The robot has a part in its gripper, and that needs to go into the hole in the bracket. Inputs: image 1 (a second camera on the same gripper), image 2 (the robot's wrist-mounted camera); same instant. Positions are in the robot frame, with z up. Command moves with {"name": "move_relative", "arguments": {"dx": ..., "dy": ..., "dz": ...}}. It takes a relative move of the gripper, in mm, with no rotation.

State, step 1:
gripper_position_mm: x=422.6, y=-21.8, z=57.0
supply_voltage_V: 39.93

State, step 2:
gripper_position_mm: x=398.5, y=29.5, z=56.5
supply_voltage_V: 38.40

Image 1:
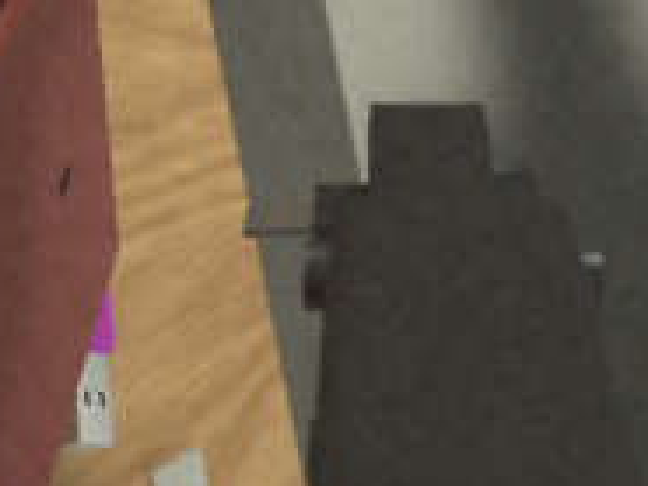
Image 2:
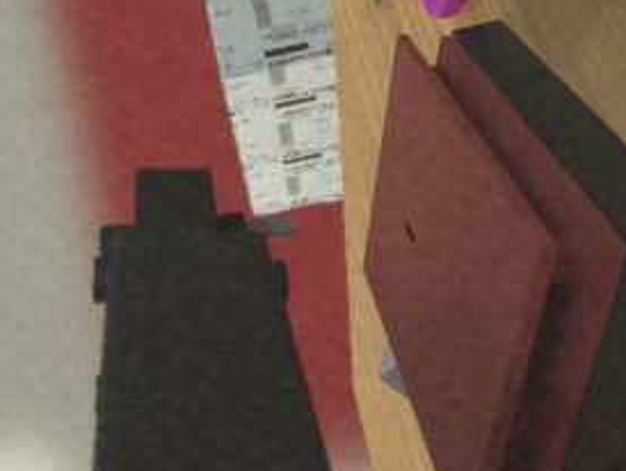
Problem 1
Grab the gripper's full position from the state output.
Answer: x=398.5, y=29.5, z=56.5
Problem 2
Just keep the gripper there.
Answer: {"name": "move_relative", "arguments": {"dx": 0.0, "dy": 0.0, "dz": 0.0}}
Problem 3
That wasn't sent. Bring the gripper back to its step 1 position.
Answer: {"name": "move_relative", "arguments": {"dx": 24.1, "dy": -51.3, "dz": 0.5}}
